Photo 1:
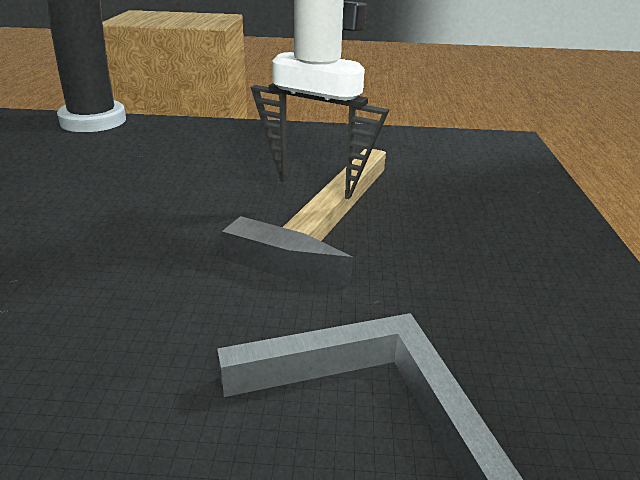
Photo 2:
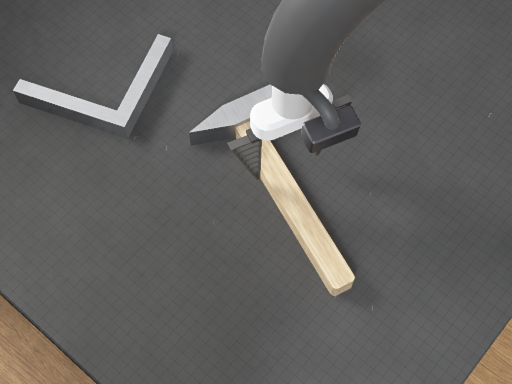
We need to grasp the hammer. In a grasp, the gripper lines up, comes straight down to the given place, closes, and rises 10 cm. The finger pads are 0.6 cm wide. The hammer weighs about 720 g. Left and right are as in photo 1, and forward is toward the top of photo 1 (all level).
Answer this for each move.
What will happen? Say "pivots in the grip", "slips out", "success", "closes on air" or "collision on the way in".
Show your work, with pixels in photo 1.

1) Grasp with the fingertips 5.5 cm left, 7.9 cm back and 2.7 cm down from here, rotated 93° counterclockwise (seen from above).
Open fingertips: (231, 274) and (271, 236)
Their height above the table: 0.6 cm
Way in: clear.
The fingers overlap it by 2.4 cm from their tips.
Width at the pads: 2.9 cm
Once gripped, the pads press on it head-on.
Weight: about 720 g
Center of mass: (286, 243), 2.9 cm horizontally from the middle of where it's gripped
The pads can hold that.
Answer: success
